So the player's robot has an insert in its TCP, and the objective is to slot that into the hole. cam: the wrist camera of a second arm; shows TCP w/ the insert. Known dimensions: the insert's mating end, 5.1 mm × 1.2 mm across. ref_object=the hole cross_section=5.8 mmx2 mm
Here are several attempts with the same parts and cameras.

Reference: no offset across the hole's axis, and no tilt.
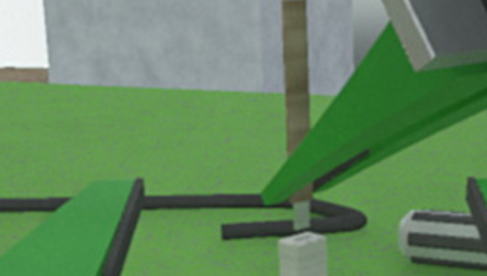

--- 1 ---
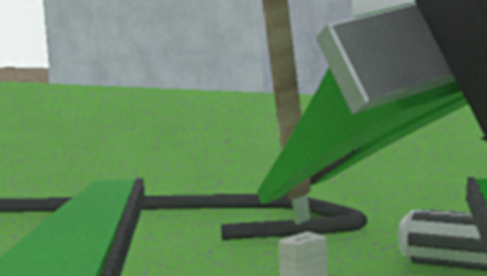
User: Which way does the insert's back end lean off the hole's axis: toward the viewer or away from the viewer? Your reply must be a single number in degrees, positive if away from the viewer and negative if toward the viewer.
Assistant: -6
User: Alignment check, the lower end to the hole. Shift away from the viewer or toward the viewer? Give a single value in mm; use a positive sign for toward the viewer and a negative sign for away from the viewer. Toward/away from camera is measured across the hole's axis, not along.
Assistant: 1
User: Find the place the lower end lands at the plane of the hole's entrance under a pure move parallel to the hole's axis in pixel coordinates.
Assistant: [303, 237]
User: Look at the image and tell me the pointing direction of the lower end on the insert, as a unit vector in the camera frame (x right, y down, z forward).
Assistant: [0.12, 0.94, 0.31]

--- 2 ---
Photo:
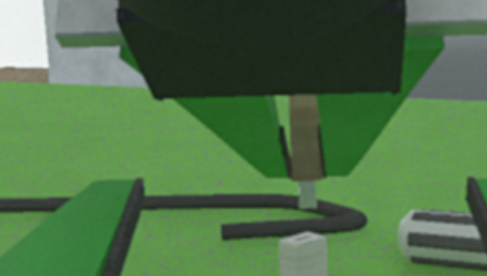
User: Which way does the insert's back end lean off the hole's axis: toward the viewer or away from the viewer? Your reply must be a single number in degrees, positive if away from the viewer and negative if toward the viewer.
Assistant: 0
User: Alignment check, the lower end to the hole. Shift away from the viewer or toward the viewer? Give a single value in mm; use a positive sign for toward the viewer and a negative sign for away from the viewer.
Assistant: 0
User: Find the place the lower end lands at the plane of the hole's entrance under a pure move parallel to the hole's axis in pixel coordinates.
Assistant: [308, 238]
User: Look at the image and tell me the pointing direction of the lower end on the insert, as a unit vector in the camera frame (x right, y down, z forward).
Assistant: [0.04, 0.98, 0.21]

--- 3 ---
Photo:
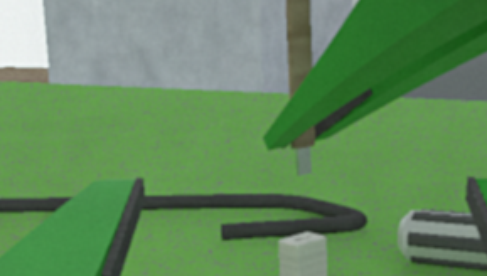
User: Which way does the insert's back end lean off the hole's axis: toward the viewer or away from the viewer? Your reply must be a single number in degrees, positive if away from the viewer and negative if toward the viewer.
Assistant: 0
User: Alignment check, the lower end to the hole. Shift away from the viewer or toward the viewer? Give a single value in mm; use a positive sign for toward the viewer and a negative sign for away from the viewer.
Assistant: 3
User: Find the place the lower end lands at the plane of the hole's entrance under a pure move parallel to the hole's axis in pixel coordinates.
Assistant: [306, 235]
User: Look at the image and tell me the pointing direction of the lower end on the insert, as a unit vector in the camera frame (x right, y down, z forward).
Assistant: [0.04, 0.98, 0.21]

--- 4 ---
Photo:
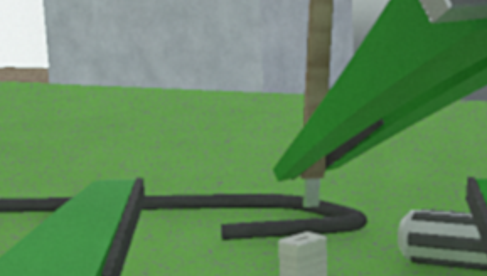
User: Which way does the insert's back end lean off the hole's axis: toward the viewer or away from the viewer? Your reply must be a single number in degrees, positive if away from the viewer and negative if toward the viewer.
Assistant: 4
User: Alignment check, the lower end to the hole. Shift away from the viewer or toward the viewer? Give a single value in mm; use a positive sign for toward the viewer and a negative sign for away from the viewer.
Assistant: -3
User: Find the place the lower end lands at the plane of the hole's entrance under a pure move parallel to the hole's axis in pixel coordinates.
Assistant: [312, 240]
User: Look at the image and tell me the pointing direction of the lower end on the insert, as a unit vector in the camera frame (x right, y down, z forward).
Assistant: [-0.05, 0.99, 0.15]

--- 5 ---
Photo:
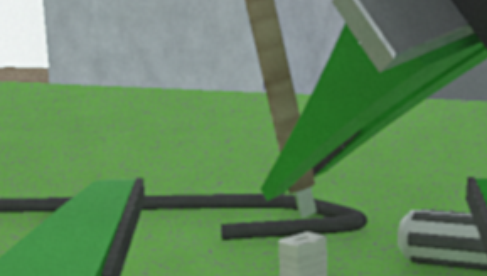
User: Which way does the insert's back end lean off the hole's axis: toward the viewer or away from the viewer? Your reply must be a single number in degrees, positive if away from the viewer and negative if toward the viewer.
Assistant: -4
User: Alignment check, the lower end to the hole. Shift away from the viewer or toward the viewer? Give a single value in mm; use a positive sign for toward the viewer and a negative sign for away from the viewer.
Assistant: -2
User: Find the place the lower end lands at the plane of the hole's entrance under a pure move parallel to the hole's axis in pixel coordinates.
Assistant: [309, 239]
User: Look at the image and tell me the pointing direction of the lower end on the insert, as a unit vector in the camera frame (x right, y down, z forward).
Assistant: [0.21, 0.93, 0.28]

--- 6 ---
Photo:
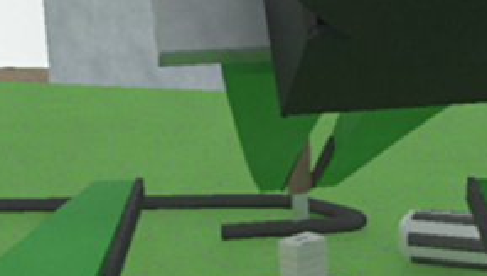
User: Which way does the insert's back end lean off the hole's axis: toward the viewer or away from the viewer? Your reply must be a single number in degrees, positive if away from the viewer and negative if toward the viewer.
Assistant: 0
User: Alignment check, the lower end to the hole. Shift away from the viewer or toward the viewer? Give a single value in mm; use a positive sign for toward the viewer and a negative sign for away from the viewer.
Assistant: 0
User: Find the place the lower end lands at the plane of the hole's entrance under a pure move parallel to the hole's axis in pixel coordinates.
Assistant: [301, 238]
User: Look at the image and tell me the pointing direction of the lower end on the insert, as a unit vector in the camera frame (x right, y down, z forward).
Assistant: [0.04, 0.98, 0.22]

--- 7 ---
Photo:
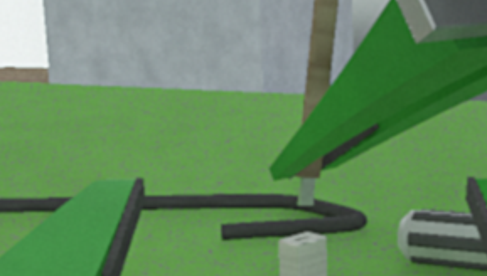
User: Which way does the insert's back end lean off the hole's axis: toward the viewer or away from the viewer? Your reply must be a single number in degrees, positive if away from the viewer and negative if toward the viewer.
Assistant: 6
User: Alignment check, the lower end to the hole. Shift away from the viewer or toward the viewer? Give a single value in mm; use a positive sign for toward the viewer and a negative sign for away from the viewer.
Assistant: 1
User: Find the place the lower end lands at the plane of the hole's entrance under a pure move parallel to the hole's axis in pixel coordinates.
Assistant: [306, 237]
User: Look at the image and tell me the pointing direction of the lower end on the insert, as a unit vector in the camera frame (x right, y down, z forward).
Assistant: [-0.10, 0.99, 0.11]
